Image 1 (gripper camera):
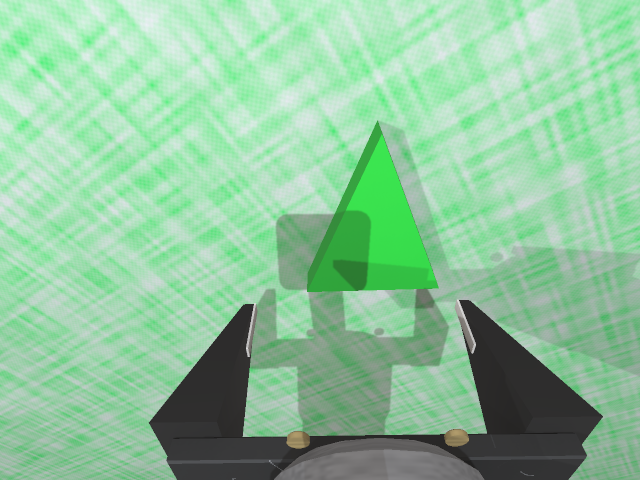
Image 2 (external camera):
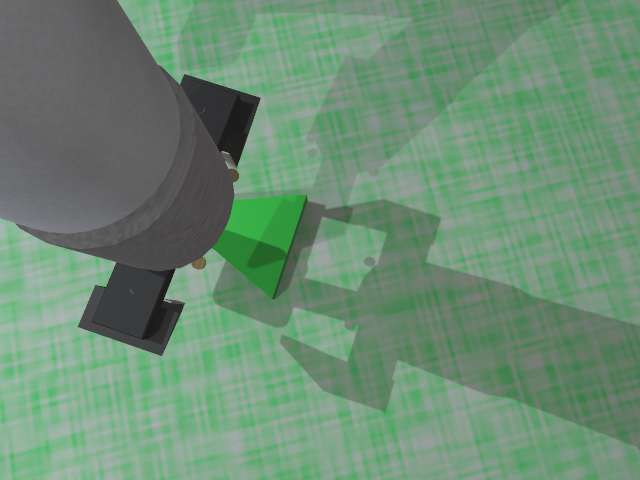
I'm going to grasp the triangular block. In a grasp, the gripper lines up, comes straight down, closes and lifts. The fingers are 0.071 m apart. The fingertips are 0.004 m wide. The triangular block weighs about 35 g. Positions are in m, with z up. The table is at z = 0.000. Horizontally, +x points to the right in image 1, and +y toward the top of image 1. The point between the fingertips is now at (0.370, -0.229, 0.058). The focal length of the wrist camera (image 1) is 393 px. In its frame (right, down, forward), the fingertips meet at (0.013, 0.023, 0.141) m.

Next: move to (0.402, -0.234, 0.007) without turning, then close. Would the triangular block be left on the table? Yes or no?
Yes
